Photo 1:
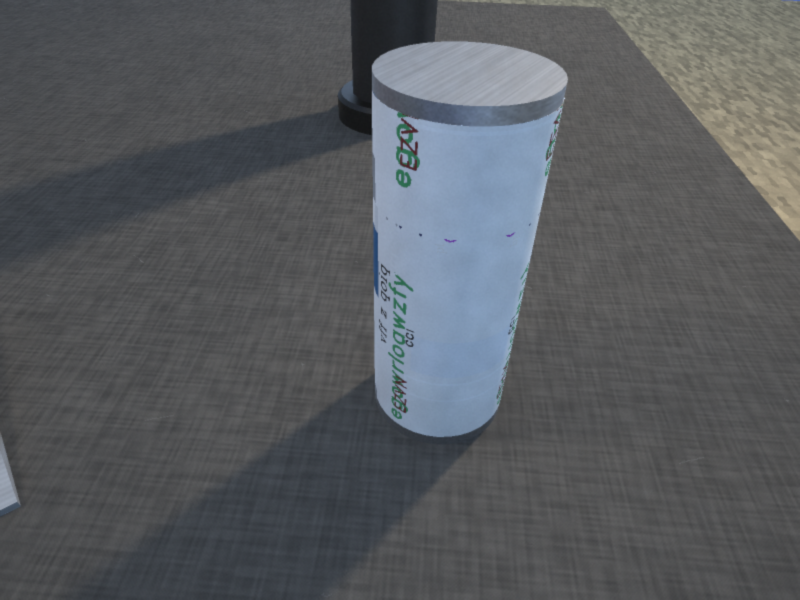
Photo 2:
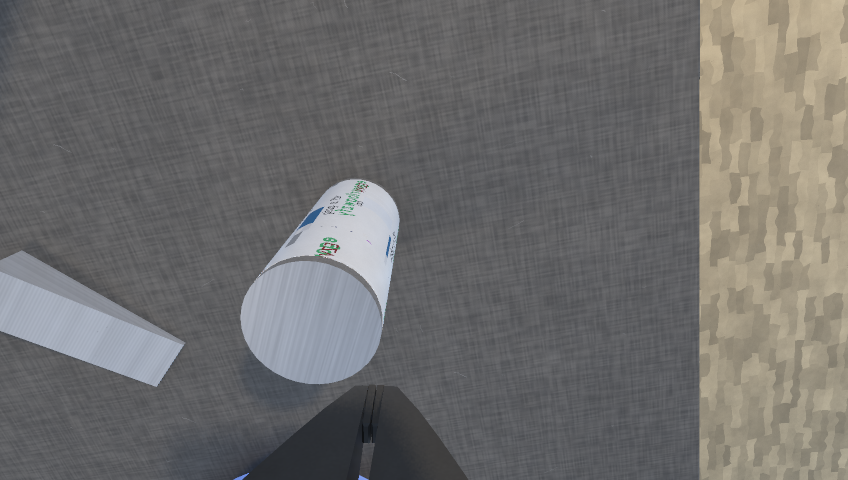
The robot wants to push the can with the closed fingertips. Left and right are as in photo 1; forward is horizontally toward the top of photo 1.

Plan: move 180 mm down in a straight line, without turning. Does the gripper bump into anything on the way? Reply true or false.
true
